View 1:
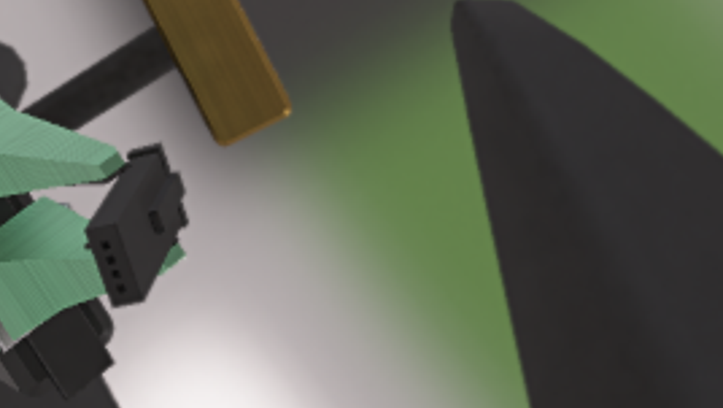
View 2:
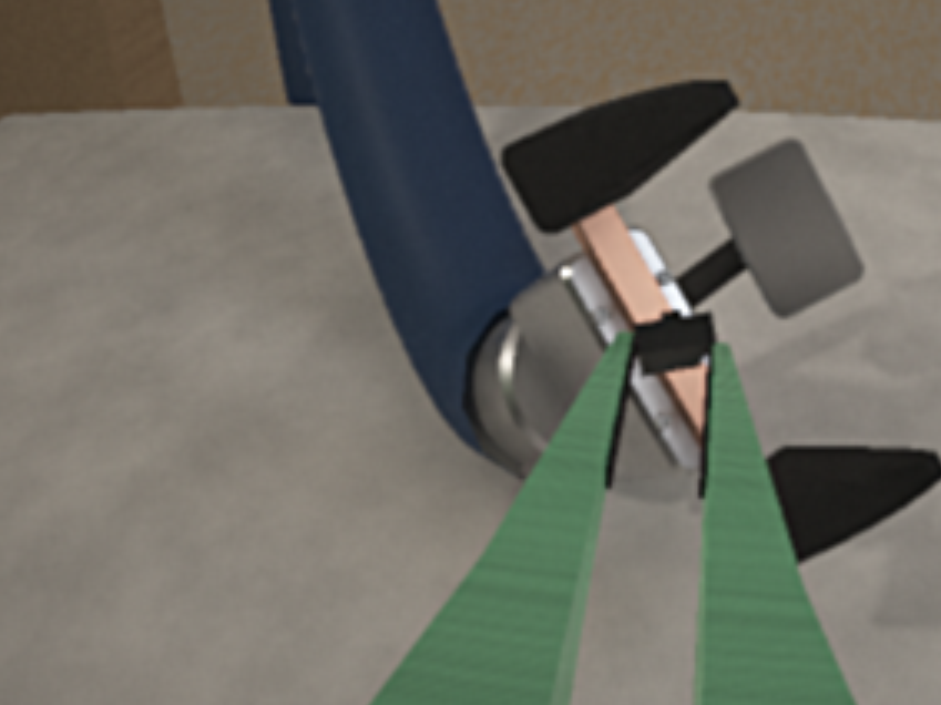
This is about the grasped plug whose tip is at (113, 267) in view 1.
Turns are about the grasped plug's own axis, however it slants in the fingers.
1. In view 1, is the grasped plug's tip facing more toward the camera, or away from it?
Toward

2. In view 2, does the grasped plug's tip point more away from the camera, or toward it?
Away

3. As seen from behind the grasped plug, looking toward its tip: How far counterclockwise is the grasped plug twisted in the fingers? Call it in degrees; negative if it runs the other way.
16

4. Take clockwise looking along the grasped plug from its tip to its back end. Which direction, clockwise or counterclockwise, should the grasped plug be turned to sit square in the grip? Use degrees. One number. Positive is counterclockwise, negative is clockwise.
16
